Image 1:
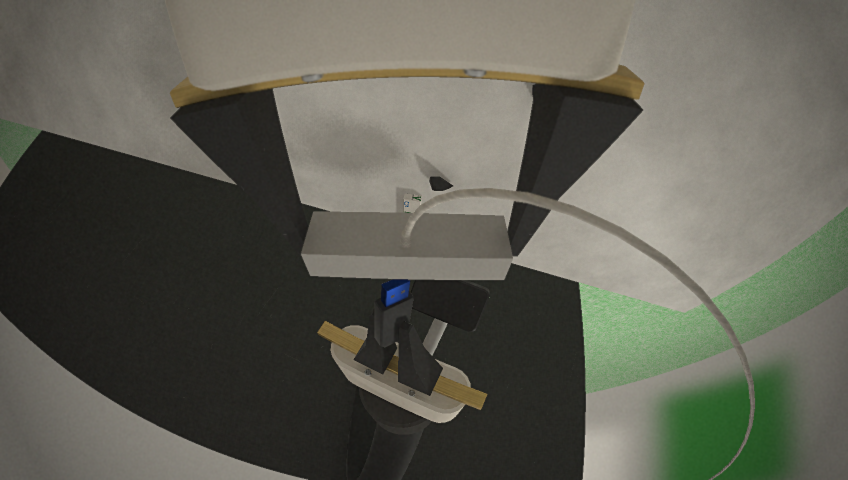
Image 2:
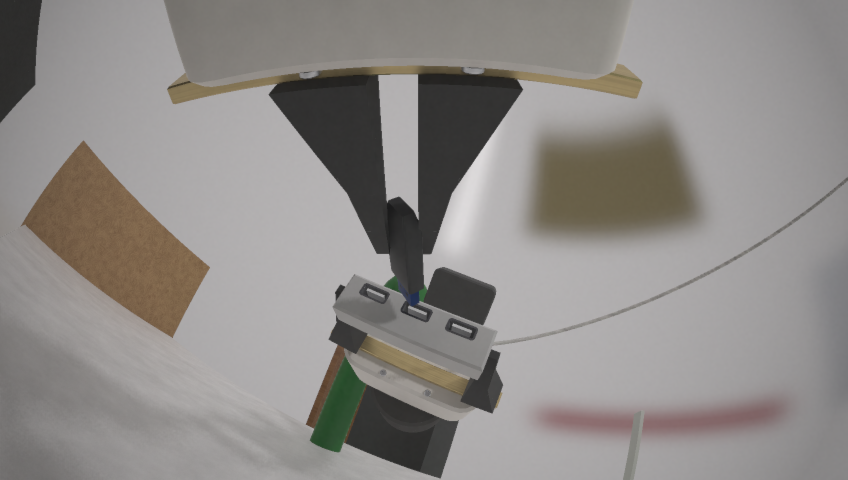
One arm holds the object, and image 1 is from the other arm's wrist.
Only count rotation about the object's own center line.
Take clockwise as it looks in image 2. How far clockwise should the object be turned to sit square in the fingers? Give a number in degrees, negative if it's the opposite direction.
31
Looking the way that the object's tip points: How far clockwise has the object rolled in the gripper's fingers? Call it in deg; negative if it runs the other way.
-31
